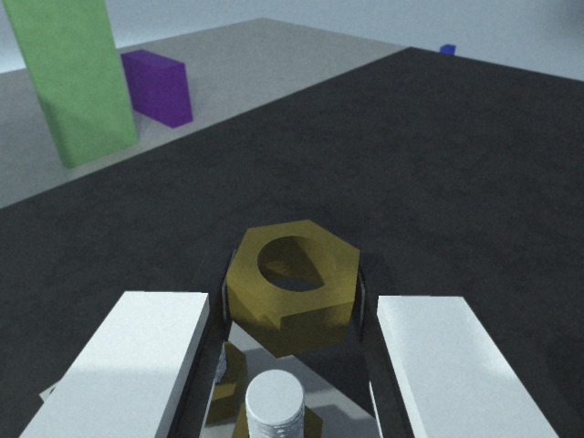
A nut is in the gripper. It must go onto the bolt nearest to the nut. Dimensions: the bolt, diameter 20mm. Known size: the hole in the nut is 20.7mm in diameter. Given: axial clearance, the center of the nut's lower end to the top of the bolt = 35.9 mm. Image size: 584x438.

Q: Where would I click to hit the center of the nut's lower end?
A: (291,303)
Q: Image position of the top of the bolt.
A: (275,394)
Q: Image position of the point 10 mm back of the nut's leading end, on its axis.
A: (294,280)
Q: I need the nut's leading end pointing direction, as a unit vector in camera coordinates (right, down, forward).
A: [-0.08, 0.78, 0.62]
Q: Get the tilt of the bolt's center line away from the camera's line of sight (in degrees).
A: 30
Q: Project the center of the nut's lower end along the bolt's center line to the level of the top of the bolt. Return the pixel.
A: (290,375)
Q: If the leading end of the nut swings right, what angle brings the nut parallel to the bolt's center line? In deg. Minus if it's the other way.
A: 4
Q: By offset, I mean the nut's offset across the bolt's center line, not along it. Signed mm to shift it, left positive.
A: 5.2 mm
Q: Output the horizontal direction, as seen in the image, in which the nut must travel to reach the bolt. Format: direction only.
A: left
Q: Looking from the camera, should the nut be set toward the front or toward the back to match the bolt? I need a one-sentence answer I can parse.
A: It should be set toward the front.
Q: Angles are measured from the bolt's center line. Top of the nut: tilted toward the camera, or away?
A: Toward
